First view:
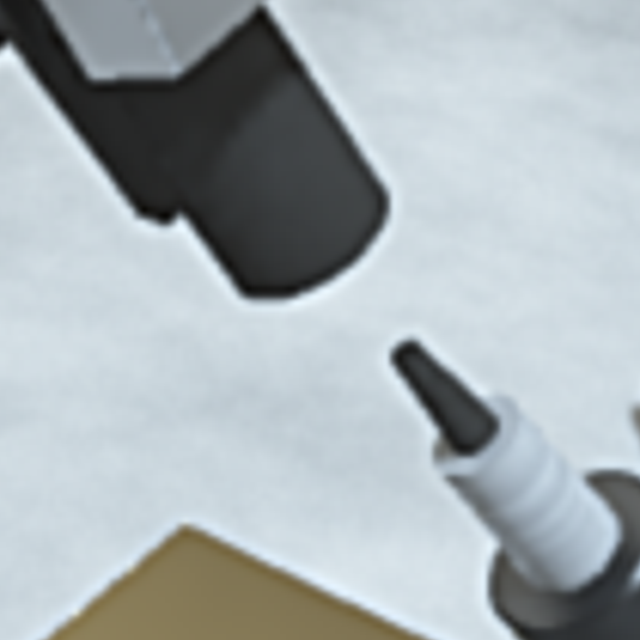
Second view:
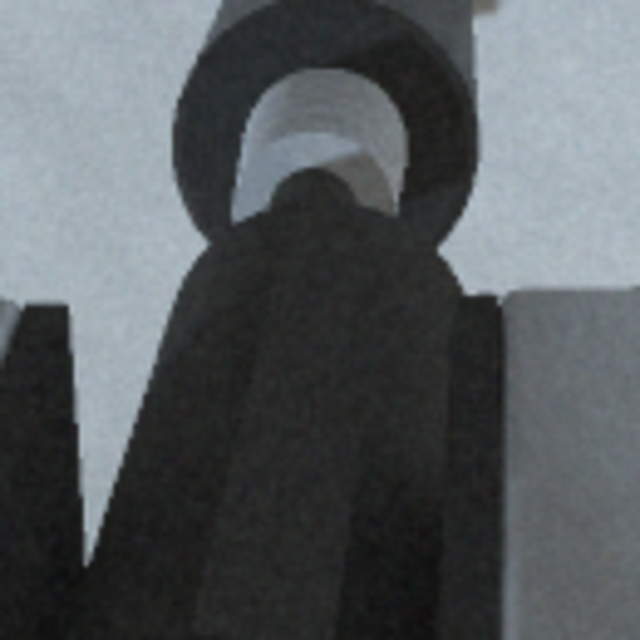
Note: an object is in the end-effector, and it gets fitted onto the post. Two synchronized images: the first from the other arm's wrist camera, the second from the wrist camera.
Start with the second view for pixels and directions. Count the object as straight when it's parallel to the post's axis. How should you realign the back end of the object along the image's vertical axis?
Tilt it up
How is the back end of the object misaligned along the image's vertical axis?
Tilted down
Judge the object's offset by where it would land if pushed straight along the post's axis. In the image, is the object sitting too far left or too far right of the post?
Right
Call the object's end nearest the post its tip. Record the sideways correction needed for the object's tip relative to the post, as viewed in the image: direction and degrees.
Left, 2°
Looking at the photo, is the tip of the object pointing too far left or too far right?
It's pointing too far right.
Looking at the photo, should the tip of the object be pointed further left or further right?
It should be pointed further left.
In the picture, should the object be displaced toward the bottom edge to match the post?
No
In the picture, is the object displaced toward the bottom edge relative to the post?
Yes
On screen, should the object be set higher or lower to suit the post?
higher
